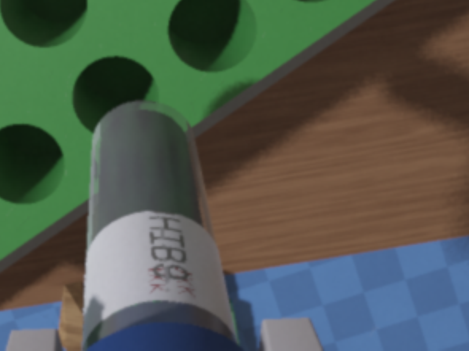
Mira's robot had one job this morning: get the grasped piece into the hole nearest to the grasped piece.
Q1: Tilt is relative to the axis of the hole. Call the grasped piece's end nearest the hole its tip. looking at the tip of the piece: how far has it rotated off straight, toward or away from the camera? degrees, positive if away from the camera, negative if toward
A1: -12°

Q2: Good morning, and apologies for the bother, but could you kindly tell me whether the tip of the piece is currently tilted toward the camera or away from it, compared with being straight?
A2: Toward

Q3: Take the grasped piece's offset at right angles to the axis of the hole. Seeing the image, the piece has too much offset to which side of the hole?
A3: The right

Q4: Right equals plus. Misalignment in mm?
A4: 6 mm

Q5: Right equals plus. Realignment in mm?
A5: -6 mm
